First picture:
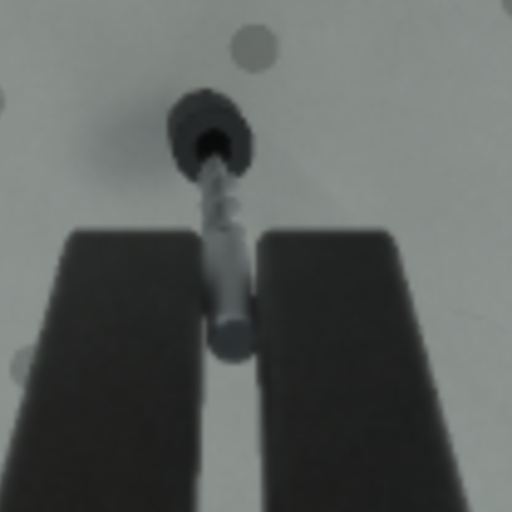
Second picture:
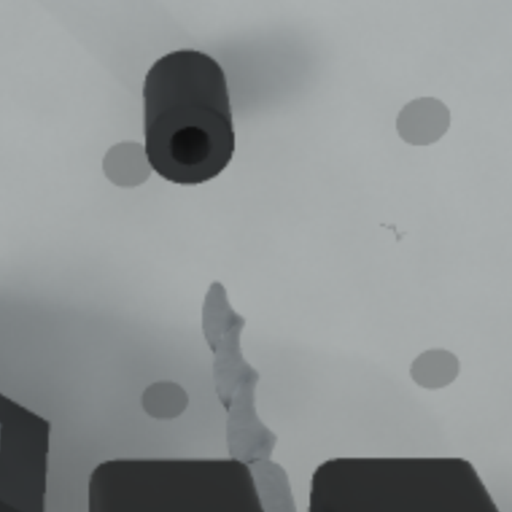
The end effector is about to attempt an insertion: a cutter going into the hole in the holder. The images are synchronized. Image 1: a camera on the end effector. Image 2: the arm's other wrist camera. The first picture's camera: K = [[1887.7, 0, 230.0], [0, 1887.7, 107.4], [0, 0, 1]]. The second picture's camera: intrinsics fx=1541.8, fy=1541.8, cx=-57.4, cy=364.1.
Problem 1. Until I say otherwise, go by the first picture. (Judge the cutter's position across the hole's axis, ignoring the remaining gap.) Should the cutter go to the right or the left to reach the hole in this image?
The right
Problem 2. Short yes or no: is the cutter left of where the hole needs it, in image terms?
Yes
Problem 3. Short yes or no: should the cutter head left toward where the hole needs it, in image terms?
No
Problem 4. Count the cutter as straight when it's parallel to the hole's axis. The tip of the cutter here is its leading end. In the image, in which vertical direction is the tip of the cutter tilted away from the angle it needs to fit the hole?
Up
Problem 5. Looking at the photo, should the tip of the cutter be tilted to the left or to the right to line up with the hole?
To the left.
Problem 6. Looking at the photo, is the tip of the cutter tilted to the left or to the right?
To the right.
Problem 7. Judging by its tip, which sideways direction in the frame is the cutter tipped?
Right
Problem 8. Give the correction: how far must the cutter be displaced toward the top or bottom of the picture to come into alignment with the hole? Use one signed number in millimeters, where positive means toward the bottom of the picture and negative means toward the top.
+2 mm
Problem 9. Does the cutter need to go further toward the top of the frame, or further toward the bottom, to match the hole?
Further toward the bottom
